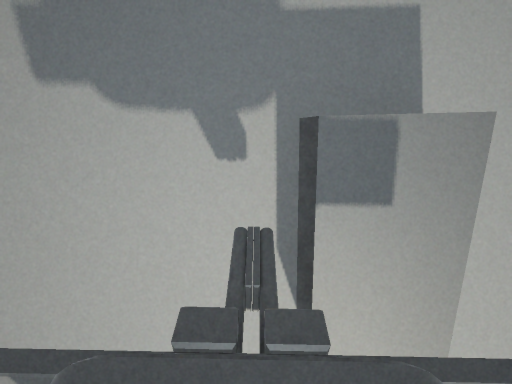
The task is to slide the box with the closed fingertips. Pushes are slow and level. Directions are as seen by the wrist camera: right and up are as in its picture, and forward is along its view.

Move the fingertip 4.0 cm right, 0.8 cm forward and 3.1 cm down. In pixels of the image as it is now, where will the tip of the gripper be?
(340, 302)

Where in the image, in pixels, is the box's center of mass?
(369, 236)

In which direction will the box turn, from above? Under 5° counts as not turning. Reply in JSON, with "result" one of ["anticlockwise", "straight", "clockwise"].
{"result": "anticlockwise"}
